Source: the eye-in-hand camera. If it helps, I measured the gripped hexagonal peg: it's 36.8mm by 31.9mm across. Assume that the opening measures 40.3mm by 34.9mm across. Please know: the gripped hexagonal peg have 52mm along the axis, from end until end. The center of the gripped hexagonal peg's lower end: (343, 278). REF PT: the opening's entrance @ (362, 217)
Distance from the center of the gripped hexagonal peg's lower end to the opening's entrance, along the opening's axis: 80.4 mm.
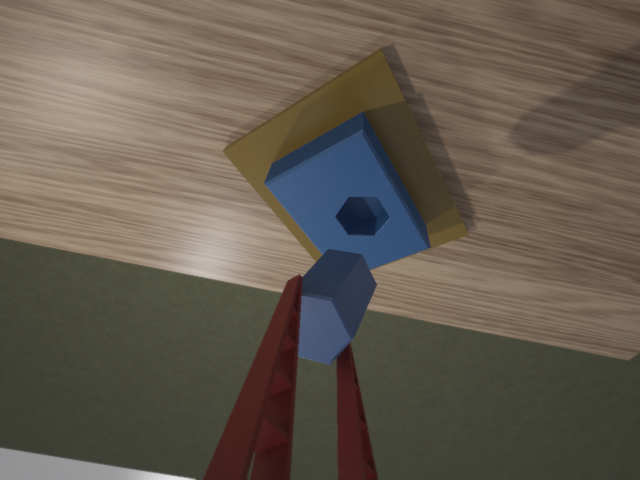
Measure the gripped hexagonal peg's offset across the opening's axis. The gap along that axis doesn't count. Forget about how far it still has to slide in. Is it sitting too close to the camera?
Yes

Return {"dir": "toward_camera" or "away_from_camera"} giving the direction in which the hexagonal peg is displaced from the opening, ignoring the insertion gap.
{"dir": "toward_camera"}

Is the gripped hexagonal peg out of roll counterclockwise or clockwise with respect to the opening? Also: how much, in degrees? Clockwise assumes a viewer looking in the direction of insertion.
0°

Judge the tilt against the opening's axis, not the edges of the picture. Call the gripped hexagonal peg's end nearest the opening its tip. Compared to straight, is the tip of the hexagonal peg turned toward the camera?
No

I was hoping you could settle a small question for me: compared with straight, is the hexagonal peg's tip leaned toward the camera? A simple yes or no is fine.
No

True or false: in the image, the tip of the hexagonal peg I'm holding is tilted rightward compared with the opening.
True

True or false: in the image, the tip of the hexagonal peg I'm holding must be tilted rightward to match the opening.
False

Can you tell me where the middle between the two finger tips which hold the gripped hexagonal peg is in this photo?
(320, 311)

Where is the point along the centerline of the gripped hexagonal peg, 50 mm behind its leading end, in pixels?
(311, 326)

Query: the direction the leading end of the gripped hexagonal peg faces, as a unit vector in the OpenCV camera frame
[0.33, -0.31, 0.89]

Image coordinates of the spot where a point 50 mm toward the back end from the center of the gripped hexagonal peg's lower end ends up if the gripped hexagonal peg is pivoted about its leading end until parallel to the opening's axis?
(339, 361)

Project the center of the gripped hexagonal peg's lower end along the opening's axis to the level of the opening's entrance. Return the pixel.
(348, 196)
